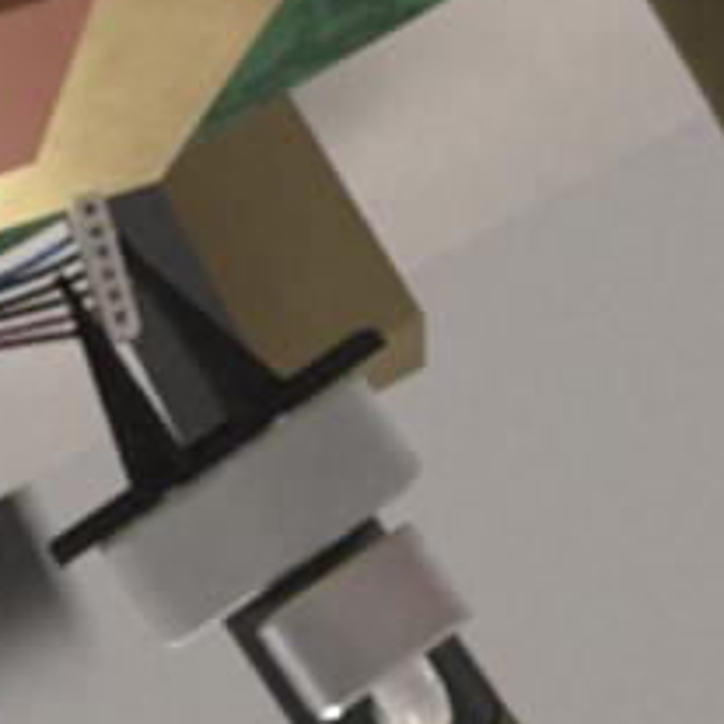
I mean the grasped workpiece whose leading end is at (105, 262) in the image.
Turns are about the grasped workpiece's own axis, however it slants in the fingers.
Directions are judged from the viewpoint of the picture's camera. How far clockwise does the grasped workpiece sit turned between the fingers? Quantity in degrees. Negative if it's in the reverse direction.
19
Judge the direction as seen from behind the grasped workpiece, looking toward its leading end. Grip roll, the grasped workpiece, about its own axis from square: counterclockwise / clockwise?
Counterclockwise
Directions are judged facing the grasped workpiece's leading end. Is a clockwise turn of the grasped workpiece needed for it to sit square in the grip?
No
